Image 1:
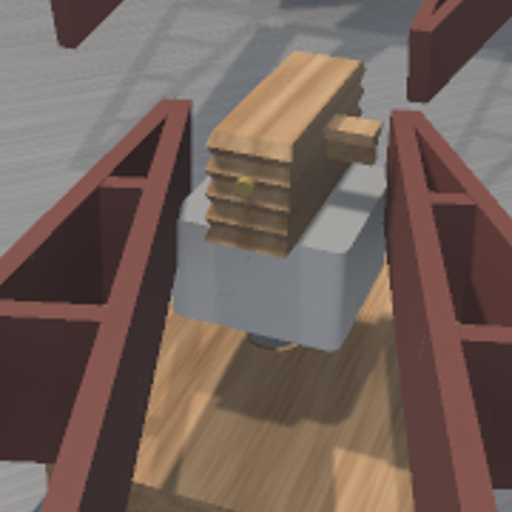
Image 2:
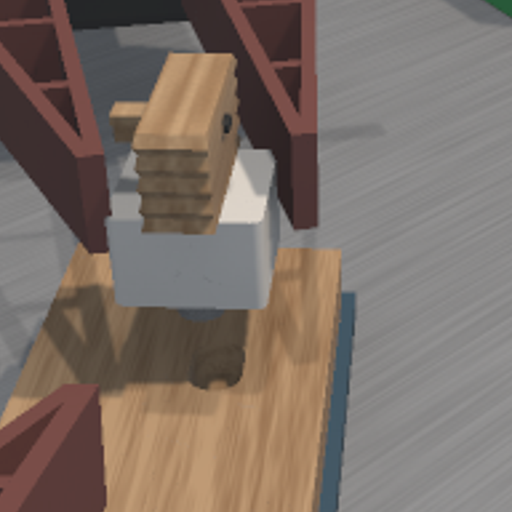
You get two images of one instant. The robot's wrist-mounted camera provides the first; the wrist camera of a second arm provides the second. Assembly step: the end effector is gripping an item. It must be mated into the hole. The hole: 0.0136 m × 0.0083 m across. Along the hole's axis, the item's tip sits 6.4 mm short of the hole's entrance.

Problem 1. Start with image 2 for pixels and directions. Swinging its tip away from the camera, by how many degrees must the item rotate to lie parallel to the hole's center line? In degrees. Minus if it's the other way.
0
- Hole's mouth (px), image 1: (280, 324)
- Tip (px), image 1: (280, 321)
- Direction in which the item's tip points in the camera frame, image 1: [-0.04, 0.89, 0.46]

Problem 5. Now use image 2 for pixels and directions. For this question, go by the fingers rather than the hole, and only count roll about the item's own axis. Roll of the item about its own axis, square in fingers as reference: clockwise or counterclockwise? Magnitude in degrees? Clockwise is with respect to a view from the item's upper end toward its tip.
18 deg clockwise
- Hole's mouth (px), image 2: (217, 365)
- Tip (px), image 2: (204, 300)

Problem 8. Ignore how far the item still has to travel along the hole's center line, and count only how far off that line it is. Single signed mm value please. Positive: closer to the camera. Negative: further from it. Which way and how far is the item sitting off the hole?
-9

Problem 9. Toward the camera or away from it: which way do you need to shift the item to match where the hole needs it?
Toward
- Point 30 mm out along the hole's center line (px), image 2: (203, 183)
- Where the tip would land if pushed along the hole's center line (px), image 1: (278, 360)

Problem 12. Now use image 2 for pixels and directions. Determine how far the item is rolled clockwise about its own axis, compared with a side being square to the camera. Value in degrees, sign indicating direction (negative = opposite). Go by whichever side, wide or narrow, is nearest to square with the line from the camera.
+10
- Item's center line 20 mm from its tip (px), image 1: (288, 190)
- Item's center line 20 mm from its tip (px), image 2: (194, 180)
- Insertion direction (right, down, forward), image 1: [-0.03, 0.89, 0.46]
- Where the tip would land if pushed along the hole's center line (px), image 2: (207, 335)
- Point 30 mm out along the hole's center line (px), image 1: (290, 136)

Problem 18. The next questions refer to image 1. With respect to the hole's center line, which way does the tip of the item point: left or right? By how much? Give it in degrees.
0 deg

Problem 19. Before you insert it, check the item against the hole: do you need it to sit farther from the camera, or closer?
Farther

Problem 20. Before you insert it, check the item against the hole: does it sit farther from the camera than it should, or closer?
Closer
